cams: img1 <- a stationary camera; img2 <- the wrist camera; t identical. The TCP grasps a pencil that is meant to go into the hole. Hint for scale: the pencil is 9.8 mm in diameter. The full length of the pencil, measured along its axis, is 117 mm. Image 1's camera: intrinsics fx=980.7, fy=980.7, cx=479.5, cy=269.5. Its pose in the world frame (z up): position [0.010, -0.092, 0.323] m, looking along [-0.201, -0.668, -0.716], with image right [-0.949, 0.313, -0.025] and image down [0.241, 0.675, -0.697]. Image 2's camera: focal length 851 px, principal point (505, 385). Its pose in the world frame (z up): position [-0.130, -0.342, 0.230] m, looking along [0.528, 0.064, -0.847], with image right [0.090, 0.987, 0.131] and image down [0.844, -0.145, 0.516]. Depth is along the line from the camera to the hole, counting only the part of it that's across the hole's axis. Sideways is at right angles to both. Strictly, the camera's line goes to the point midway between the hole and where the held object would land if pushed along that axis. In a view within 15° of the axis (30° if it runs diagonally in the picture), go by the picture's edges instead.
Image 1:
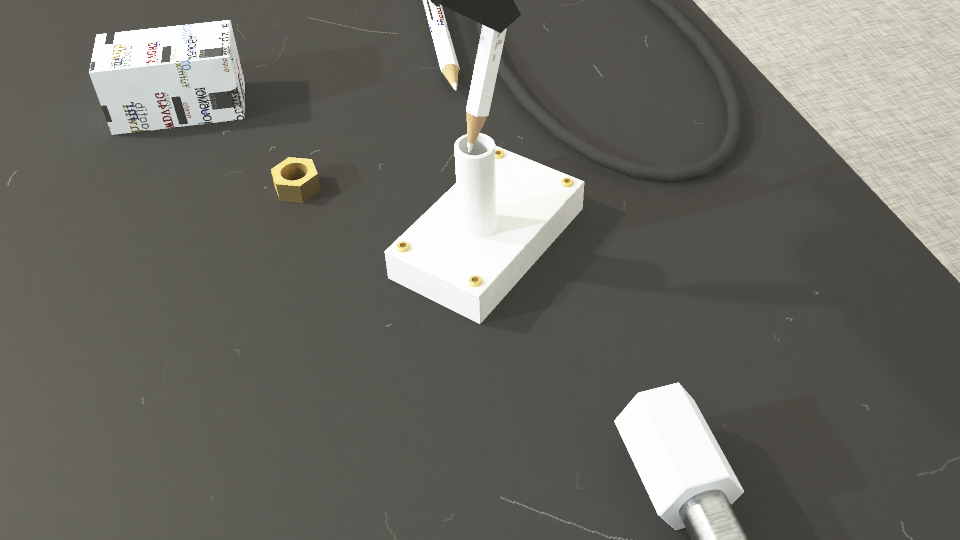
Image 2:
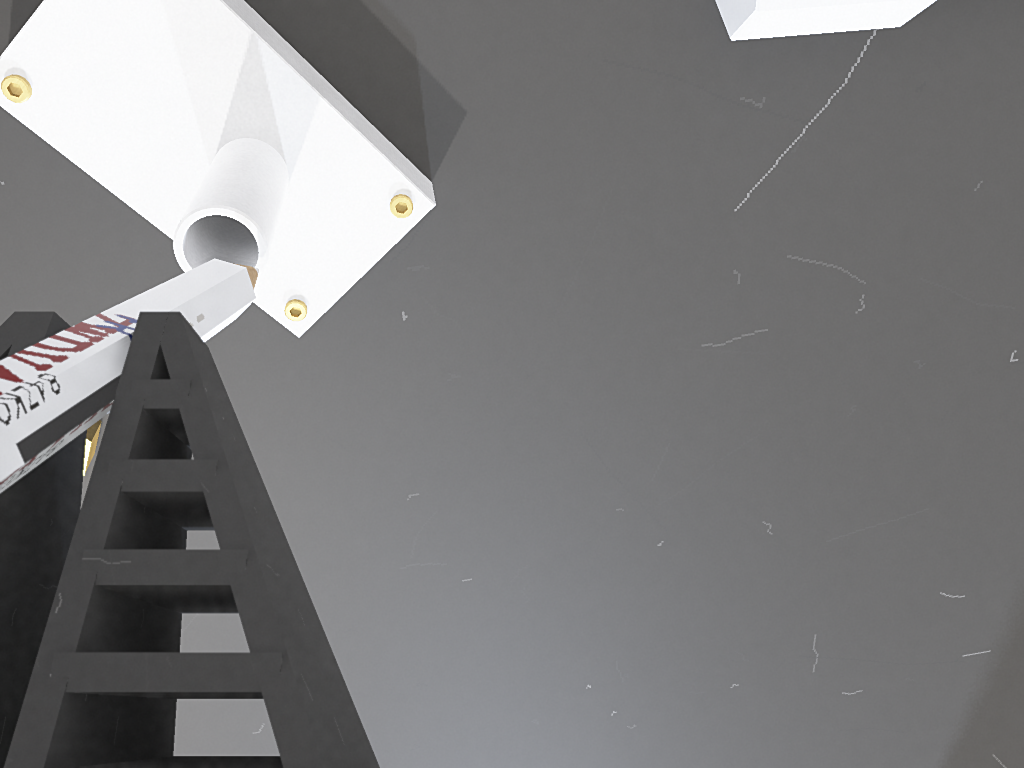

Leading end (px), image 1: (469, 151)
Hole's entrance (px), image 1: (474, 144)
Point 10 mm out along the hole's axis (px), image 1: (473, 124)
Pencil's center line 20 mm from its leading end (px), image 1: (478, 104)
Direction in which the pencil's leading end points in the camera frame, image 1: [-0.18, 0.80, 0.57]
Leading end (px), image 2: (256, 270)
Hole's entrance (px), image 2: (221, 249)
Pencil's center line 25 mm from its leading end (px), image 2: (208, 299)
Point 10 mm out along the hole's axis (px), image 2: (211, 273)
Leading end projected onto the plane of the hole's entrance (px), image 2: (257, 266)
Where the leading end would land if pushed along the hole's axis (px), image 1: (469, 155)
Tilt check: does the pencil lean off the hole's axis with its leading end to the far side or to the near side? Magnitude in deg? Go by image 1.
10° to the near side
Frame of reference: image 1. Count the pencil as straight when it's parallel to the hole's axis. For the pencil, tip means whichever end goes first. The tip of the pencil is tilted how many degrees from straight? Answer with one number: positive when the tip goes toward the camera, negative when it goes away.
+10°
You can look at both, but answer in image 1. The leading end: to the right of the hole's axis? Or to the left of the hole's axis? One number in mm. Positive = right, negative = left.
-2.2
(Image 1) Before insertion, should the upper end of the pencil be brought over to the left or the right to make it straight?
left
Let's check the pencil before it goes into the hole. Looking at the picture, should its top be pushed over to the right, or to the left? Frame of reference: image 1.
Left
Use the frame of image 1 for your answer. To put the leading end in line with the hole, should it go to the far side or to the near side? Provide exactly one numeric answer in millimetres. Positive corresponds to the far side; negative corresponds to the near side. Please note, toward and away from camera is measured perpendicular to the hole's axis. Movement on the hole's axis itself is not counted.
6.2
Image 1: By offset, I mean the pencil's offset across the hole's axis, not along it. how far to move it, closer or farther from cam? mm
farther, 6.2 mm
